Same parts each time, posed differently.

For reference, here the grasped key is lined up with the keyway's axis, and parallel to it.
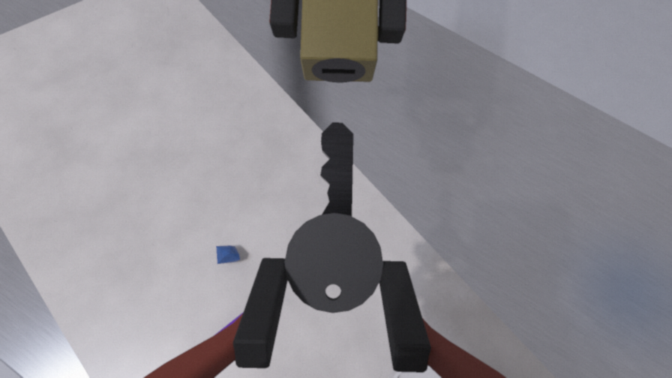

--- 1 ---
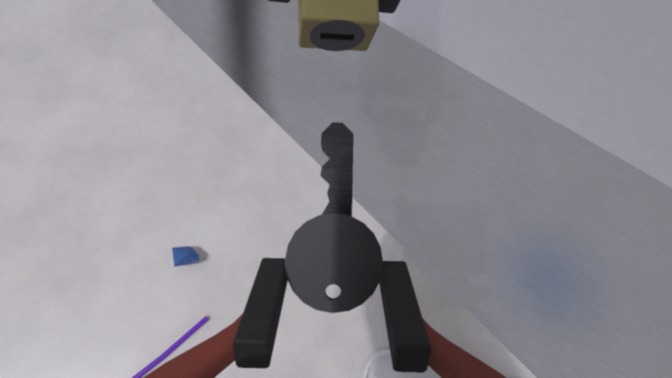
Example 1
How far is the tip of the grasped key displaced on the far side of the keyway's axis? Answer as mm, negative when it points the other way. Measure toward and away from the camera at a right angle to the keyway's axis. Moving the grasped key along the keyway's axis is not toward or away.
3

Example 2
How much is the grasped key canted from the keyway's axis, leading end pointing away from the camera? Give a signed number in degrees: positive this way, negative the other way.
-1

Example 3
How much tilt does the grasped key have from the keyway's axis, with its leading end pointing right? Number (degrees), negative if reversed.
3

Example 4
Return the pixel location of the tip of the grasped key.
(337, 123)

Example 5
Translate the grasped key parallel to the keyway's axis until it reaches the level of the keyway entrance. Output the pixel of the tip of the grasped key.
(334, 43)

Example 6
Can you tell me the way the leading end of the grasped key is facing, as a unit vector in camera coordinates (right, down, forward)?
[0.02, -0.99, 0.11]

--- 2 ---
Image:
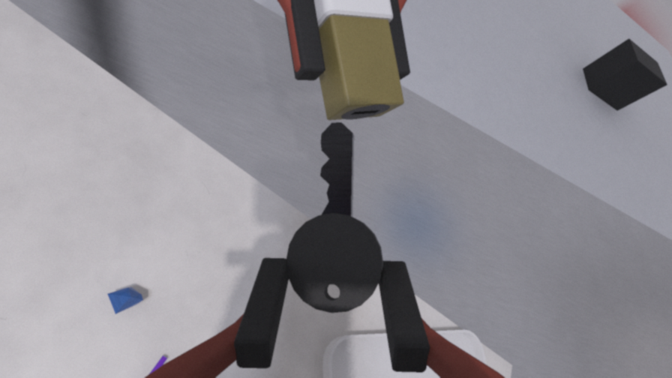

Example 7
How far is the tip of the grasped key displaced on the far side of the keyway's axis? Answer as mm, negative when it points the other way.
-11

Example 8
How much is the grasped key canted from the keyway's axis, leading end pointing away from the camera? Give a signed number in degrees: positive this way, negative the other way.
7

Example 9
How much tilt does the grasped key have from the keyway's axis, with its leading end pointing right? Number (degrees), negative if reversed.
12

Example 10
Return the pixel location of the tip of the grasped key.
(337, 123)

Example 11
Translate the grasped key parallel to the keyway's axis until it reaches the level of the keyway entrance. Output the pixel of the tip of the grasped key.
(334, 109)

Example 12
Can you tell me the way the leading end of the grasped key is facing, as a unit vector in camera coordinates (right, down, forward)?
[0.02, -0.99, 0.11]

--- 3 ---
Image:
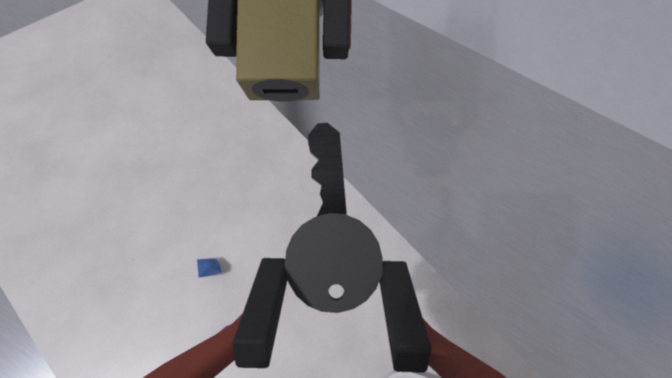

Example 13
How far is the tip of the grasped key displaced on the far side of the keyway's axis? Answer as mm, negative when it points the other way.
3

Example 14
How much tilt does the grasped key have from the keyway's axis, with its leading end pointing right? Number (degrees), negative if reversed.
-4

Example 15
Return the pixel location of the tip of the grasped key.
(322, 124)

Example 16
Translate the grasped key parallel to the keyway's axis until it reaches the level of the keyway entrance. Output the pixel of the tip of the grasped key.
(322, 97)

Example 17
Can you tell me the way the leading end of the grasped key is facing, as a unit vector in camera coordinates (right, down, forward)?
[-0.08, -0.99, 0.10]

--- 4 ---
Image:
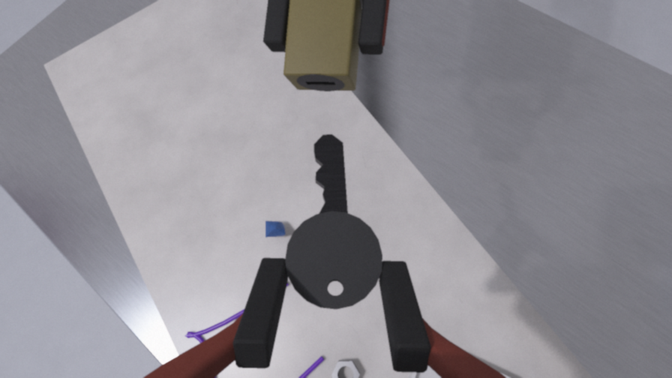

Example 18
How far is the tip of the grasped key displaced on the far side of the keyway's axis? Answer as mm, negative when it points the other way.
-2

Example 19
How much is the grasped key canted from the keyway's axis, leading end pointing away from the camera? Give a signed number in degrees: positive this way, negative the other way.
21

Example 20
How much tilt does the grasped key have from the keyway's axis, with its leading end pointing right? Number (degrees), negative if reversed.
-7

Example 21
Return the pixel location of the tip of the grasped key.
(327, 136)

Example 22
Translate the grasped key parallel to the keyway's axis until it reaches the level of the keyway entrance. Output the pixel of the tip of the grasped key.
(332, 82)

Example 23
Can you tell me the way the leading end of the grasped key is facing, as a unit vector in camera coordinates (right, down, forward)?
[-0.05, -0.93, 0.37]

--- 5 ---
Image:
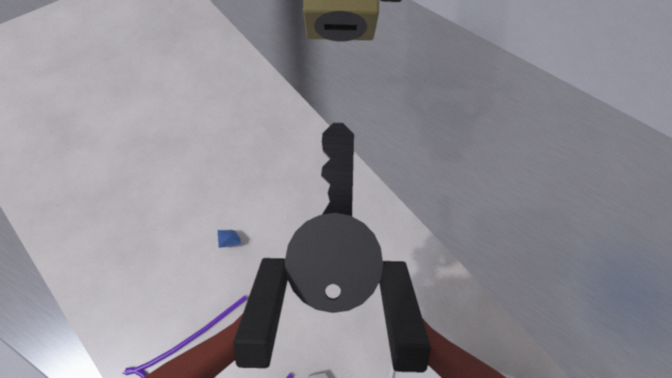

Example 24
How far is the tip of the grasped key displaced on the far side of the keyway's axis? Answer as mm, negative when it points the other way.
0

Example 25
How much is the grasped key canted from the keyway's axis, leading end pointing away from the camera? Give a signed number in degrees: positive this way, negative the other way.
0

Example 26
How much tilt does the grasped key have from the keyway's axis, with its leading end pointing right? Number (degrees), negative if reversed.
0

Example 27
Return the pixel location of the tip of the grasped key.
(338, 124)

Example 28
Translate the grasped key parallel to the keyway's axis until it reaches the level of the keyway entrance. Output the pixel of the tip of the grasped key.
(340, 27)

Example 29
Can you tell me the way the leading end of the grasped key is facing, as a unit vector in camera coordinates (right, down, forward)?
[0.03, -0.99, 0.11]

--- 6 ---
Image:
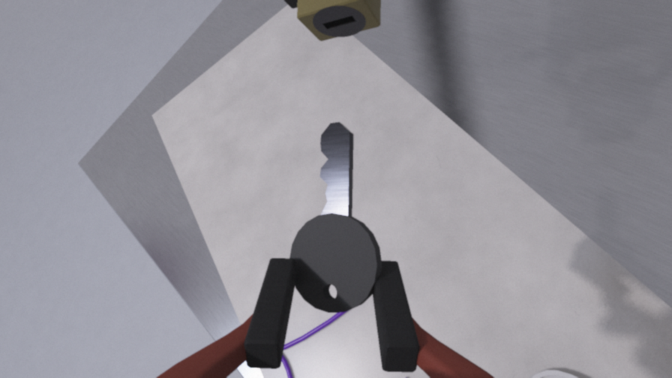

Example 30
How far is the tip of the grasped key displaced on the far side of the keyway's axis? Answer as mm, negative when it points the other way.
0

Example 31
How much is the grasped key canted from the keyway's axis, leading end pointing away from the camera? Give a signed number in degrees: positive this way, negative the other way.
0

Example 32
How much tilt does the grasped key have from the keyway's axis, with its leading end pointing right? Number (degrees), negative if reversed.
0

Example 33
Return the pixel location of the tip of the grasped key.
(337, 123)

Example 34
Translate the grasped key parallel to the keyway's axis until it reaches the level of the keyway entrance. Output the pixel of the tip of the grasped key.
(339, 22)

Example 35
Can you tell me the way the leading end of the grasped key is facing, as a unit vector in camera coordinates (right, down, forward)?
[0.02, -0.99, 0.11]

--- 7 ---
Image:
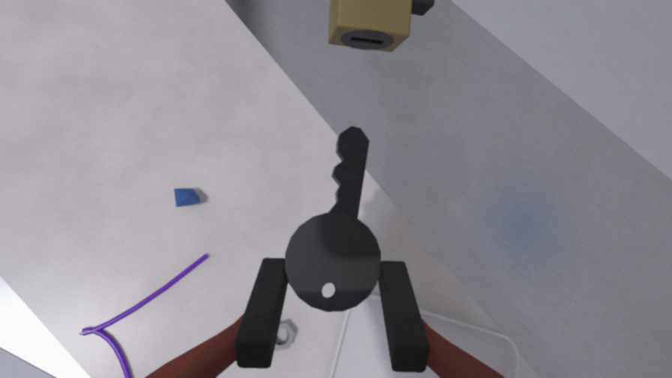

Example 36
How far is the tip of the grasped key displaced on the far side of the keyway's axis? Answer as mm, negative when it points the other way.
-1

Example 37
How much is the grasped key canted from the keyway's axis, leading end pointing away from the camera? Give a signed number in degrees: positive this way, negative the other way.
15

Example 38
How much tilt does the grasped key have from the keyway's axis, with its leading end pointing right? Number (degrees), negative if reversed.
5

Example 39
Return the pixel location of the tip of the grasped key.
(354, 128)

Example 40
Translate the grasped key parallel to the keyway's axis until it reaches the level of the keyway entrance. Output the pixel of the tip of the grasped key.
(360, 39)

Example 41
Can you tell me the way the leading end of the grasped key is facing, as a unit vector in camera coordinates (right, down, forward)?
[0.16, -0.97, 0.18]
